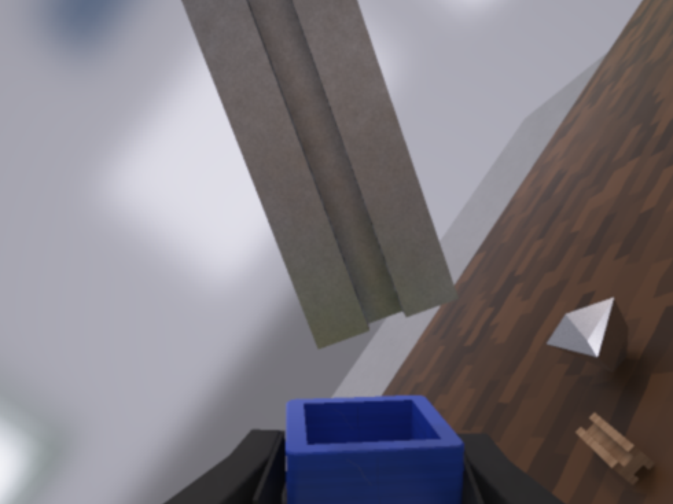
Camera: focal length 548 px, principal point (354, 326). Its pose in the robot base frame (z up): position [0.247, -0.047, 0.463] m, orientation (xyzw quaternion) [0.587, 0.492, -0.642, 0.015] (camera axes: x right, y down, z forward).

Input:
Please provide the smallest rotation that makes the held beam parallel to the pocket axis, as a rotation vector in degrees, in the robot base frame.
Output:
[-17, -12, -1]

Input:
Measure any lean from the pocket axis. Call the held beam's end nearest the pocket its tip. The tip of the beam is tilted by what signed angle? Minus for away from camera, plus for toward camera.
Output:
-2°

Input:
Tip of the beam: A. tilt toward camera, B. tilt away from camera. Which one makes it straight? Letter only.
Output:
A

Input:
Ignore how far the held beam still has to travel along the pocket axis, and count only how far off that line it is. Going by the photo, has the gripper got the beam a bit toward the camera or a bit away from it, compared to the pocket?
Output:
A bit toward the camera, 8.7 mm.

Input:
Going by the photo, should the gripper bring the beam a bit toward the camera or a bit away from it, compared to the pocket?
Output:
A bit away from the camera, 8.7 mm.

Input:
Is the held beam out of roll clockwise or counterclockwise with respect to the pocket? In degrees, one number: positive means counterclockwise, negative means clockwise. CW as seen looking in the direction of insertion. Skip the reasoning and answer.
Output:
-7

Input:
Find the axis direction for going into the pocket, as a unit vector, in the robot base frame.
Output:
[0.47, -0.62, -0.63]

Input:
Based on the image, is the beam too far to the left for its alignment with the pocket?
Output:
No

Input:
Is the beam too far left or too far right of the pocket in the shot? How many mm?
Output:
Right, 4.2 mm

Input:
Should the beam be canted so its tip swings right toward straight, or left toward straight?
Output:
Left
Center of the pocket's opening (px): (365, 419)
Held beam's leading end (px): (384, 312)
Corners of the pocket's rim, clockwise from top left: (303, 403), (412, 399), (441, 439), (306, 444)
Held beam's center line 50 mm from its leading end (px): (304, 94)
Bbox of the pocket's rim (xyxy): [303, 399, 441, 444]
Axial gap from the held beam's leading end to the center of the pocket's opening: 28.4 mm
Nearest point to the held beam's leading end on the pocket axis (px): (366, 307)
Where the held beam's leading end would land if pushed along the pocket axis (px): (383, 431)
